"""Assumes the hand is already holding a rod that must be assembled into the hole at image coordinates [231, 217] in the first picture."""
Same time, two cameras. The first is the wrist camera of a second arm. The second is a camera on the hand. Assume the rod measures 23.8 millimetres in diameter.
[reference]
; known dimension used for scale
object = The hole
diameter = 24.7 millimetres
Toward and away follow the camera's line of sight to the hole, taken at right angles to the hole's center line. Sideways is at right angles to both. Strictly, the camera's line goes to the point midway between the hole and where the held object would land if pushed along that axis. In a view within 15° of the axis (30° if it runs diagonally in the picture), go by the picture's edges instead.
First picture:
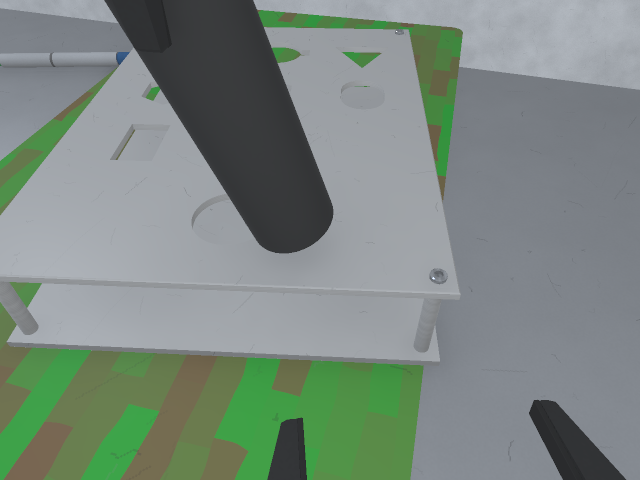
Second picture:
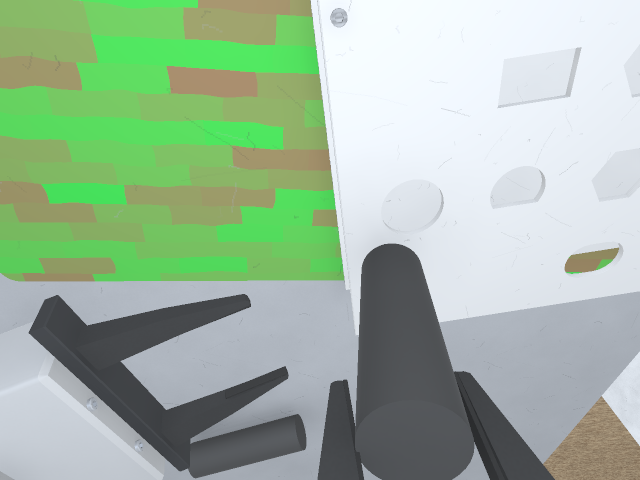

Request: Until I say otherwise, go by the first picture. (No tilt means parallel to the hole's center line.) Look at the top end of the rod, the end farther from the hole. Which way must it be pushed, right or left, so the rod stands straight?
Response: Right

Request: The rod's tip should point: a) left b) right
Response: a

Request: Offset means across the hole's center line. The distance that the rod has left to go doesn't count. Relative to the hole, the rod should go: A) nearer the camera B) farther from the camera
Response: B

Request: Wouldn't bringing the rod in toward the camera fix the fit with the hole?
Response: No

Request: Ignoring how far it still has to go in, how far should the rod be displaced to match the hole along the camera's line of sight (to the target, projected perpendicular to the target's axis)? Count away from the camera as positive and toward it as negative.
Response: +15.6 mm

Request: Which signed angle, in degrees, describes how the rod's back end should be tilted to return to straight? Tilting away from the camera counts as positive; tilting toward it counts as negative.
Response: +6°

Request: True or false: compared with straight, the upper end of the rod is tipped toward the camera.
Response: True

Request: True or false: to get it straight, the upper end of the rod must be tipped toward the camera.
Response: False

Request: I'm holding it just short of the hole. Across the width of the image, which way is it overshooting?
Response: To the right.

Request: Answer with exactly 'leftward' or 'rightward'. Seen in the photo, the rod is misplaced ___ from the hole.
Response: rightward
